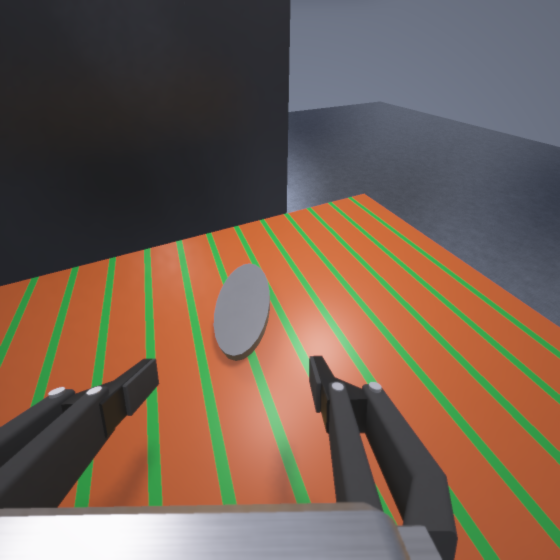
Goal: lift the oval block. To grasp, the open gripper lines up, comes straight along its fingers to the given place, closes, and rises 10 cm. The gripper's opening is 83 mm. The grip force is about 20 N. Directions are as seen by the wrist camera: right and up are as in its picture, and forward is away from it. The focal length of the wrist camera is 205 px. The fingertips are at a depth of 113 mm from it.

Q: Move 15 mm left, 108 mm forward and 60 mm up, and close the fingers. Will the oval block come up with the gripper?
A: No.

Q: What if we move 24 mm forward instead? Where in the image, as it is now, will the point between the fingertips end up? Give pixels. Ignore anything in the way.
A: (241, 354)

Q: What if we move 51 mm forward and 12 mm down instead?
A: (248, 356)

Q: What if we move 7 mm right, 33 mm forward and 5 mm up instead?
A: (253, 342)

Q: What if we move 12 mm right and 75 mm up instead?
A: (256, 233)

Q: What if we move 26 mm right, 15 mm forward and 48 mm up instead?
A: (281, 283)

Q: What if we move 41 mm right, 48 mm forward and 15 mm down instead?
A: (299, 362)

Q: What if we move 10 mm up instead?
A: (233, 351)

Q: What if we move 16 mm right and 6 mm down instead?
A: (262, 381)
